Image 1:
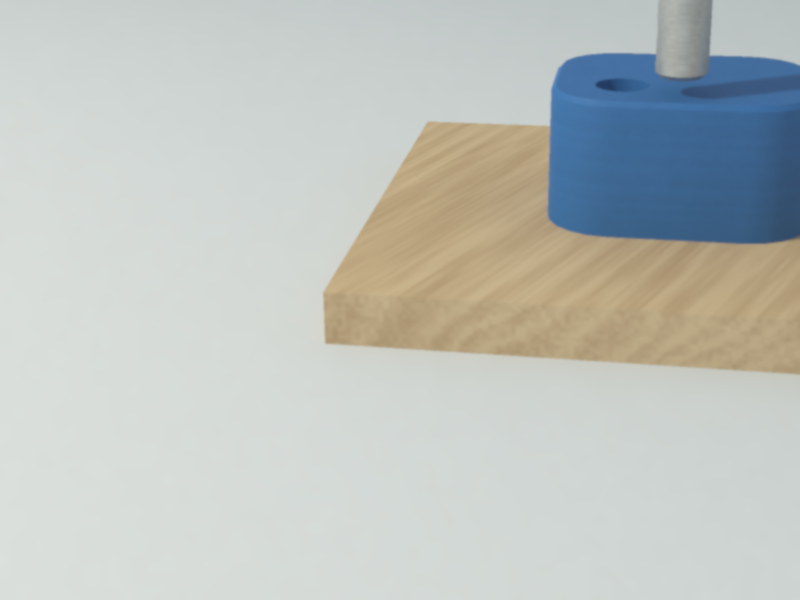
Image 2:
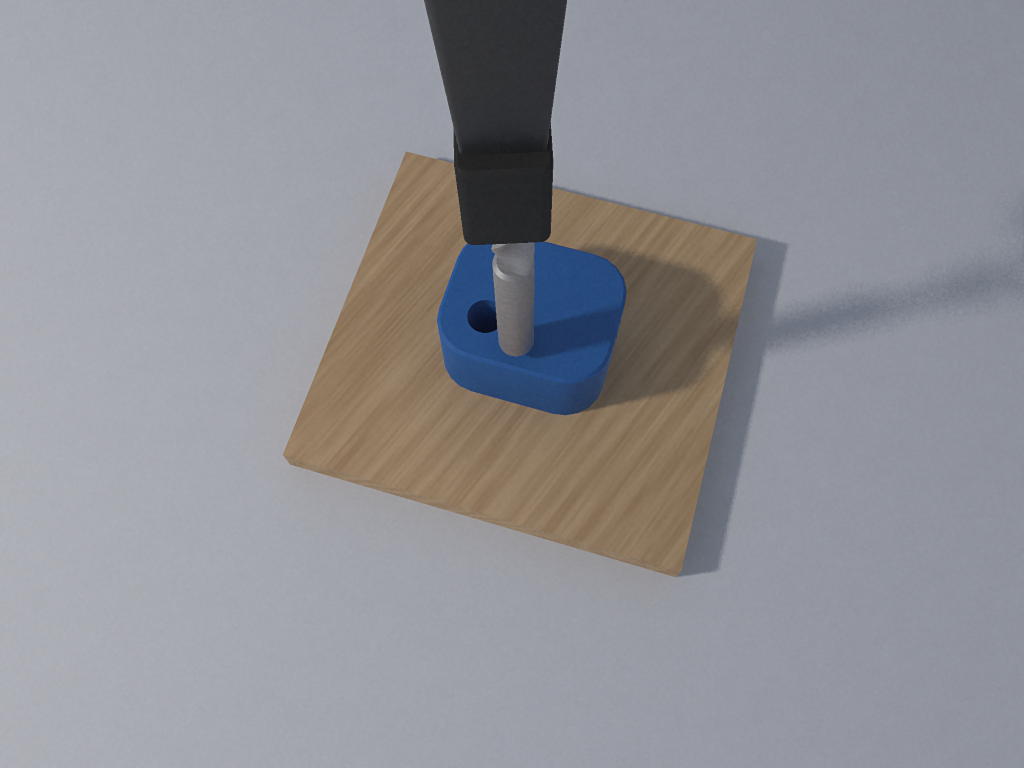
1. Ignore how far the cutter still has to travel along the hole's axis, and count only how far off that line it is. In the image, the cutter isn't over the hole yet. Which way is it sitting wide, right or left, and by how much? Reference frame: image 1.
Right, 9 mm

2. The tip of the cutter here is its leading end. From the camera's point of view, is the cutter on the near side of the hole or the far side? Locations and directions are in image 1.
The near side.

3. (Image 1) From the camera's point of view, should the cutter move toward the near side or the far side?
Toward the far side.
